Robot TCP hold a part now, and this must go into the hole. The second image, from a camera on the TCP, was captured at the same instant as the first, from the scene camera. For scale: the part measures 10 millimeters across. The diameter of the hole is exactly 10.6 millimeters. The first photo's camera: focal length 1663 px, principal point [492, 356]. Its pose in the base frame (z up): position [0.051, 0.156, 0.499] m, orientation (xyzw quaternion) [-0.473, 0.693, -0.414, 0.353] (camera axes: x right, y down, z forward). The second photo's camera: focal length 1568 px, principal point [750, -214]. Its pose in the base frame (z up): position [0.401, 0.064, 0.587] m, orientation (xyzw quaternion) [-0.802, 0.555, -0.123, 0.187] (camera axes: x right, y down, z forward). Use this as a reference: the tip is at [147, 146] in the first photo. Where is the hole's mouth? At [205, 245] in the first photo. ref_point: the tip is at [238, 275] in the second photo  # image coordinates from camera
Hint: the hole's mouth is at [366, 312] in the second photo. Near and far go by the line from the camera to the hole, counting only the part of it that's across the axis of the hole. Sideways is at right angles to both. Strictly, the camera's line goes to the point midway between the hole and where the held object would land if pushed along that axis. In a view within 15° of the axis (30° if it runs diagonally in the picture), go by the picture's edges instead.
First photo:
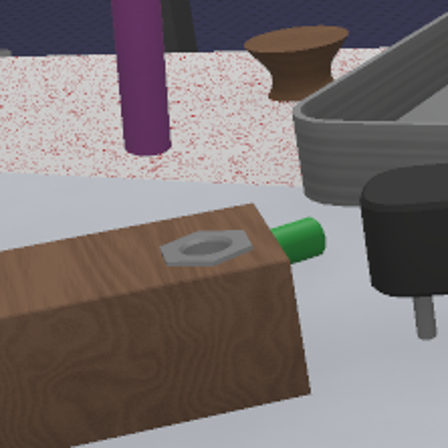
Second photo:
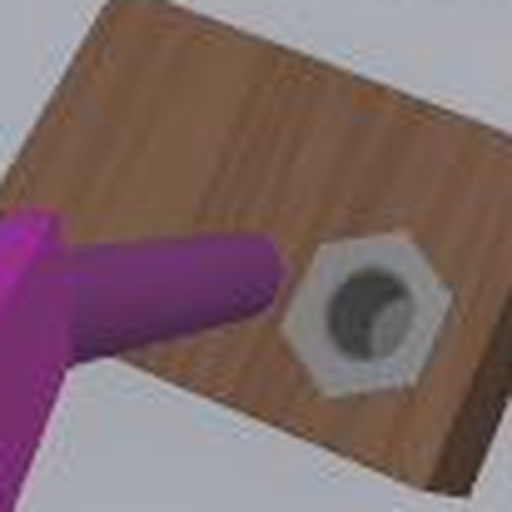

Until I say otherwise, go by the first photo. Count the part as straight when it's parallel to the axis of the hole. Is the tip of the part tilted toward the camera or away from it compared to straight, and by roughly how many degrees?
Away from the camera, 10°
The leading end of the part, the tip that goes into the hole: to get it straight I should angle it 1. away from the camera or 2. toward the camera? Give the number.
2
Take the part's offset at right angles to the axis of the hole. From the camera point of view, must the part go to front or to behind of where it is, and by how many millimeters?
To behind, 3.1 mm
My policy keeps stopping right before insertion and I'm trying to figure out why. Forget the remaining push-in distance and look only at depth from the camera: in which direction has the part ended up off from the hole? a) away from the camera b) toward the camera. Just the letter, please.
b
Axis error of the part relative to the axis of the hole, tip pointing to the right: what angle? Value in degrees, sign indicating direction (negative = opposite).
-6
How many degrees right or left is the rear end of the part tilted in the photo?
6° right.
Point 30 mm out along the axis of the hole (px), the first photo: [182, 116]
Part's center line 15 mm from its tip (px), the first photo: [142, 81]
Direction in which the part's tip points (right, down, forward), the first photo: [-0.04, 0.84, 0.54]
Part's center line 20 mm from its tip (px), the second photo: [177, 286]
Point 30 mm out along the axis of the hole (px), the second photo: [304, 277]
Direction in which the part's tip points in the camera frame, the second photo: [0.00, 0.24, 0.97]
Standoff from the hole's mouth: 25.5 mm
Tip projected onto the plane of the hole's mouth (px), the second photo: [299, 306]
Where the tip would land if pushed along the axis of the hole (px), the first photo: [168, 256]
